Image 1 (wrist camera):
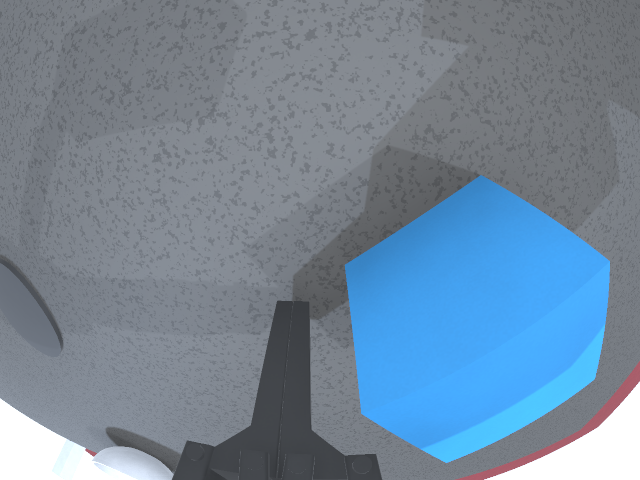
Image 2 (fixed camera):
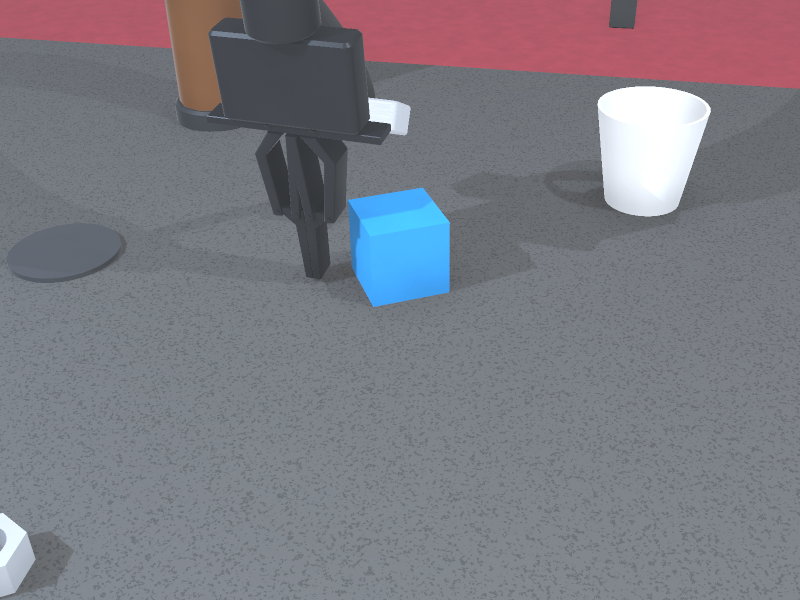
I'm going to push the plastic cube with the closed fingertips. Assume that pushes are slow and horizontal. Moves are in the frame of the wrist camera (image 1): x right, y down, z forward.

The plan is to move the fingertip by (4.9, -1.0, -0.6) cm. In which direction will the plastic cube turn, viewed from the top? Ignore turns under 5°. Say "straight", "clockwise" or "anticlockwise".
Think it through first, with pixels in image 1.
The push goes from (294, 319) to (424, 293).
In image 1, it goes mostly right.
The center of mass is at (476, 326). Projected to the push's height, it's at (452, 284).
The push's line passes through the center of mass.
Pushing right, through the center of mass, slides it with almost no turn.
Answer: straight

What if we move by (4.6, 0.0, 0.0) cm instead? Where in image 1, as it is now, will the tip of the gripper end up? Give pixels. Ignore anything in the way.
(409, 316)

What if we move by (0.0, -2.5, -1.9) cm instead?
(288, 256)

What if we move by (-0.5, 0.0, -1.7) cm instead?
(274, 332)

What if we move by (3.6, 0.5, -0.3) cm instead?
(386, 331)
